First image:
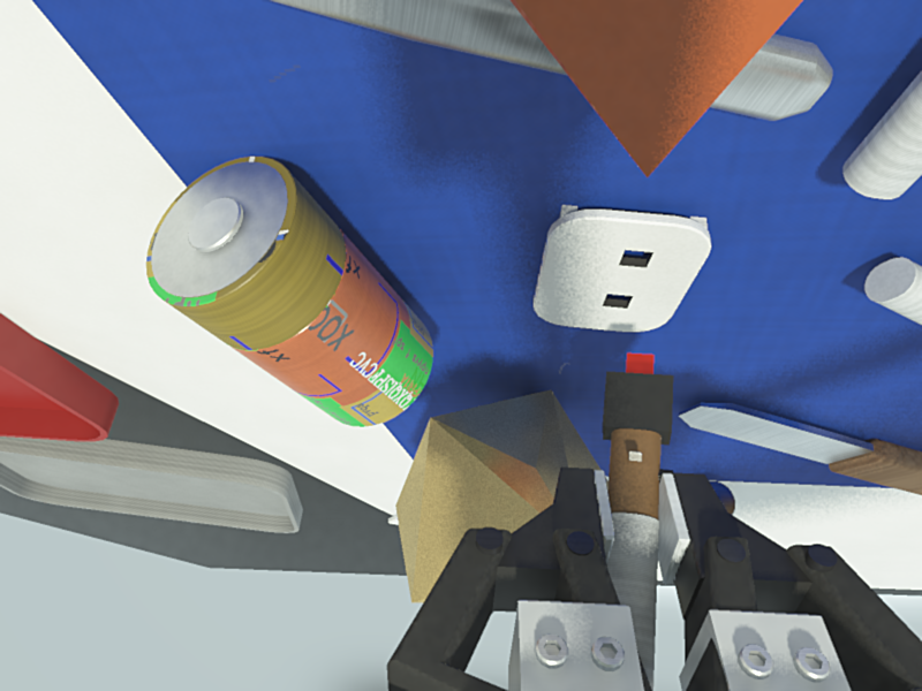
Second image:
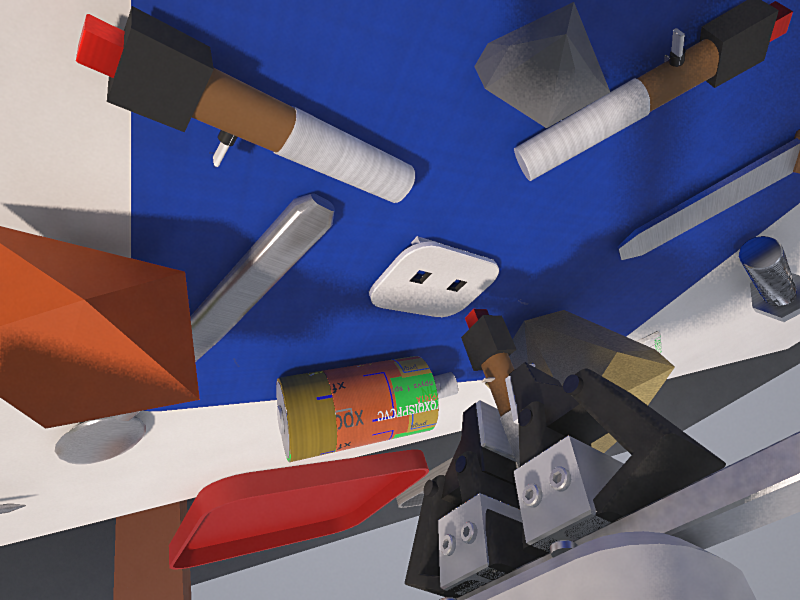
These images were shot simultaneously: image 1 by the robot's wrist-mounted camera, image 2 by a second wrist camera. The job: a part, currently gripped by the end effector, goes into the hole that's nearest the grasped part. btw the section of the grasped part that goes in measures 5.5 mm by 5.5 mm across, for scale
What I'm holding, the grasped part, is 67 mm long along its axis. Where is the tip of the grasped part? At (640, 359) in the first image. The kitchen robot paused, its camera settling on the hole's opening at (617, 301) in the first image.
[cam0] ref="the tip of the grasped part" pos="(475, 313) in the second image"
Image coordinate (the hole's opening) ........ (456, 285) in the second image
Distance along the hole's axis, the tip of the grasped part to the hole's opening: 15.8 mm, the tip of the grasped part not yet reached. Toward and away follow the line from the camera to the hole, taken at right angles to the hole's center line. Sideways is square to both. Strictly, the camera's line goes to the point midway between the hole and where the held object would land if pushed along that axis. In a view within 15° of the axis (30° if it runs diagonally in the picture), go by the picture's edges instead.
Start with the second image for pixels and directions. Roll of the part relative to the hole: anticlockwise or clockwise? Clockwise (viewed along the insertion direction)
Anticlockwise
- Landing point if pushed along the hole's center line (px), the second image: (458, 276)
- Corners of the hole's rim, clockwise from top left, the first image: (607, 293), (633, 295), (627, 308), (601, 306)
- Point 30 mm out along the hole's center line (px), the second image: (491, 357)

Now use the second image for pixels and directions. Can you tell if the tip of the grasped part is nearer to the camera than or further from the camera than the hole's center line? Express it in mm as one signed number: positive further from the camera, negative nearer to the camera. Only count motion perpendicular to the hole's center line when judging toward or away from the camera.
-5.0

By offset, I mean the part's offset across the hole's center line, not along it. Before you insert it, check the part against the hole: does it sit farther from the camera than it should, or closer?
Closer
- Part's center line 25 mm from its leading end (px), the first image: (634, 472)

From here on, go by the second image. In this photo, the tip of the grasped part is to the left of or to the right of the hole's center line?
Right

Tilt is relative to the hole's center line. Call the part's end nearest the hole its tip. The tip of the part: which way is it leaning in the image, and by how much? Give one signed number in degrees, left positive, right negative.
-3°

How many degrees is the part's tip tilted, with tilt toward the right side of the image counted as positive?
3°
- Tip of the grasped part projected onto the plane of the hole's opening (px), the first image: (639, 295)

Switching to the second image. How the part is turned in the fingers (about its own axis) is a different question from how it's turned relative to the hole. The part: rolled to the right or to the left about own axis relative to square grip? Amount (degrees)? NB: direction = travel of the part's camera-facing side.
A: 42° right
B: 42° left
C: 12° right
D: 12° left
D
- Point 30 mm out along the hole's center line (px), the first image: (617, 425)

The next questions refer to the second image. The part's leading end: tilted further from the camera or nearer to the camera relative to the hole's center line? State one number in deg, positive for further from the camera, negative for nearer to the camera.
-1

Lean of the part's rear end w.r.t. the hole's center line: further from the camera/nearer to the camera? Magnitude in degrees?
1° further
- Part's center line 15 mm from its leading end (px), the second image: (491, 353)
